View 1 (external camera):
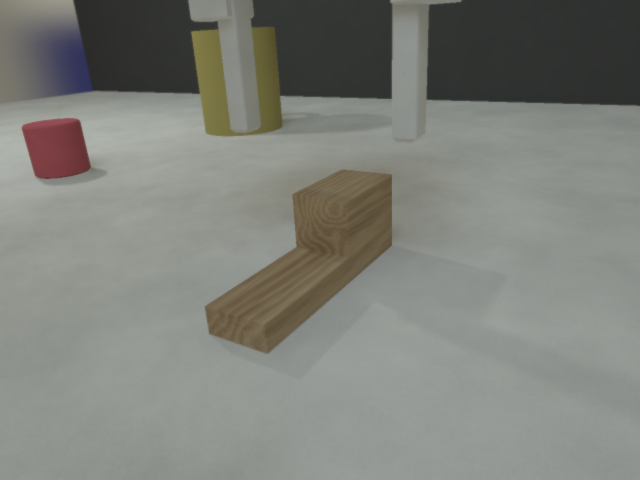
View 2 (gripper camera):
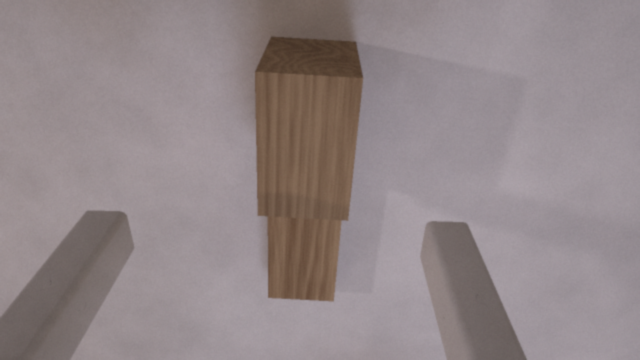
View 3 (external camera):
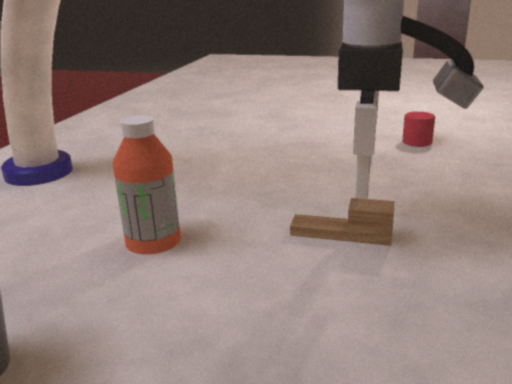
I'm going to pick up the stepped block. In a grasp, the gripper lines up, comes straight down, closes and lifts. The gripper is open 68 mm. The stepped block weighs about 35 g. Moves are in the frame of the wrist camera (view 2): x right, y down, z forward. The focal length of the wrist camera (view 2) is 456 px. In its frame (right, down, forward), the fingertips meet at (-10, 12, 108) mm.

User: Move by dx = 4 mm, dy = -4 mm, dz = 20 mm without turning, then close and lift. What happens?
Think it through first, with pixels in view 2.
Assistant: Open fingertips: (179, 207) and (421, 214)
Their height above the table: 40 mm
Way in: clear.
Between the pads: nothing. They close 4 mm short of it.
Answer: The fingers miss it, and close on air.

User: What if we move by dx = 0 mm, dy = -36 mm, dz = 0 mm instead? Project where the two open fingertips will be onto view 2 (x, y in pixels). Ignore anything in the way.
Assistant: (133, 75) and (421, 84)

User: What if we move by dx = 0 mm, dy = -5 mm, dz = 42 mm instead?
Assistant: (186, 199) and (392, 206)

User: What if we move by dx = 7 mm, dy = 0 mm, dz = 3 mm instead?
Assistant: (167, 226) and (448, 235)

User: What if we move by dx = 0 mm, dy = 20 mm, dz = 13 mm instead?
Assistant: (153, 297) and (410, 305)

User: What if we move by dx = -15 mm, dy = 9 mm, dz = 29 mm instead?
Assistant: (123, 247) and (351, 254)

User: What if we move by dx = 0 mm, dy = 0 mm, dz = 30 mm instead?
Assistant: (174, 217) and (399, 224)

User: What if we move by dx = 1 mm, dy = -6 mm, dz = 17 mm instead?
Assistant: (163, 197) and (411, 205)
